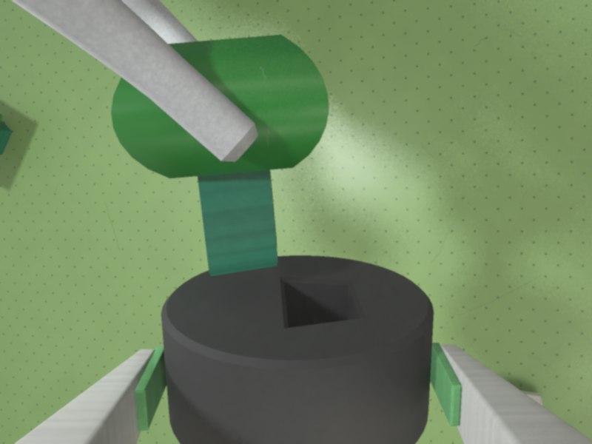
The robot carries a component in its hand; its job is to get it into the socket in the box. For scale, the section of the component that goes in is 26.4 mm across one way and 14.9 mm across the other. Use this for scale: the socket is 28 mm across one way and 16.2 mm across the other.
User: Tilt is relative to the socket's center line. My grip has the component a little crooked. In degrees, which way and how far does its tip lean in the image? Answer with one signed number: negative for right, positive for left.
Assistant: -4°

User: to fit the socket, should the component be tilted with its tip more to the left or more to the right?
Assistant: left

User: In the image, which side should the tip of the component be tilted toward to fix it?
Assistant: Left

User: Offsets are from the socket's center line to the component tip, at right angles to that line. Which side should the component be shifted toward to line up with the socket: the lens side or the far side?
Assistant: the lens side

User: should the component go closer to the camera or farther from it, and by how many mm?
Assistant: closer to the camera, 3 mm

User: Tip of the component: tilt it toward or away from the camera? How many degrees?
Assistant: Away, 2°

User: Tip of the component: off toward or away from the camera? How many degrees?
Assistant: Toward, 2°

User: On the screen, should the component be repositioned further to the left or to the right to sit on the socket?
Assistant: It should be repositioned further to the right.
